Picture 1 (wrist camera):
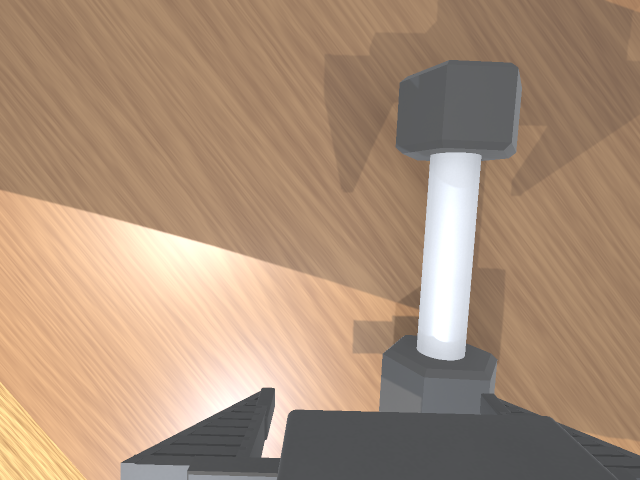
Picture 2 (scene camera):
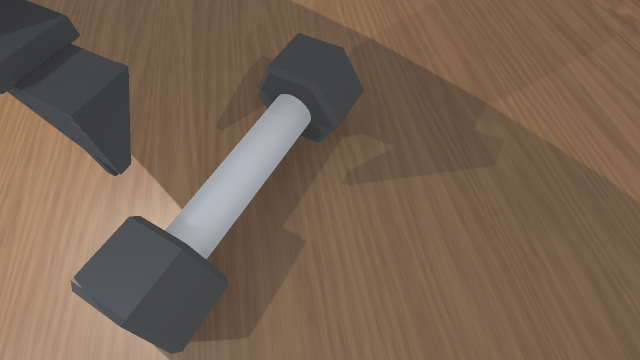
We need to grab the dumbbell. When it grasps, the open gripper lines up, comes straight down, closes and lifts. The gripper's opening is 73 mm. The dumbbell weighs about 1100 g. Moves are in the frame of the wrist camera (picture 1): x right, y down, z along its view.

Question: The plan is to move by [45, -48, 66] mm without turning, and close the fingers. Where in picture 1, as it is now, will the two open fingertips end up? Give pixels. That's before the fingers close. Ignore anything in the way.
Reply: [373, 255] and [511, 259]

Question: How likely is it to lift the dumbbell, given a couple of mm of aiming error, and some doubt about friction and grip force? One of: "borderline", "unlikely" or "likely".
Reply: likely

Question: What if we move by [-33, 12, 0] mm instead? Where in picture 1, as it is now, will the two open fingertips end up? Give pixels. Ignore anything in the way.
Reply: [183, 430] and [387, 436]

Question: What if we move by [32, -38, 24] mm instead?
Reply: [357, 284] and [531, 289]

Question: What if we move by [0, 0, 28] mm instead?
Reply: [282, 370] and [452, 375]

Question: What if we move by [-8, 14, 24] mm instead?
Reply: [263, 406] and [437, 410]

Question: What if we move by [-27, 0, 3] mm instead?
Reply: [201, 393] and [400, 399]

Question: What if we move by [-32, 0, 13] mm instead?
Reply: [196, 384] and [383, 389]

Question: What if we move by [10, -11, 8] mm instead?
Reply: [304, 359] and [498, 364]

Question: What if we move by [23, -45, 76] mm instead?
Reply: [332, 260] and [463, 264]
